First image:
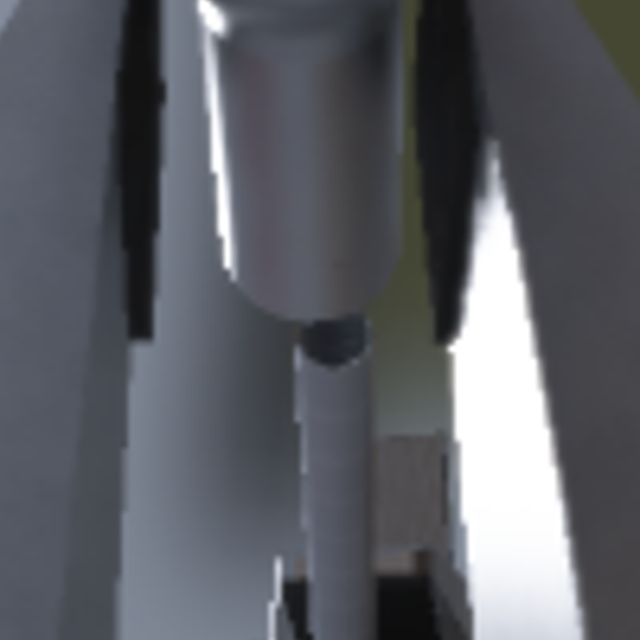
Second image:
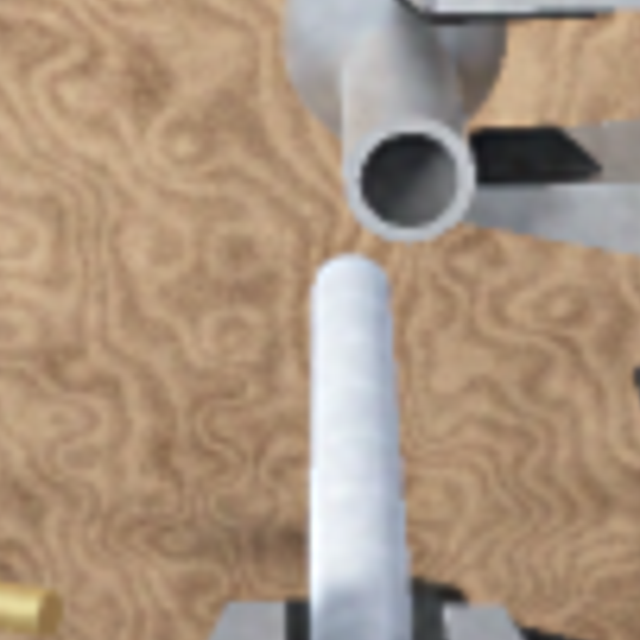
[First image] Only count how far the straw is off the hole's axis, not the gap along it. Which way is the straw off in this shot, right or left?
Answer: It's off to the right.

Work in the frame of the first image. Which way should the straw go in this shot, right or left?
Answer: It should go left.

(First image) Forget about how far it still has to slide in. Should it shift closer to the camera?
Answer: Yes
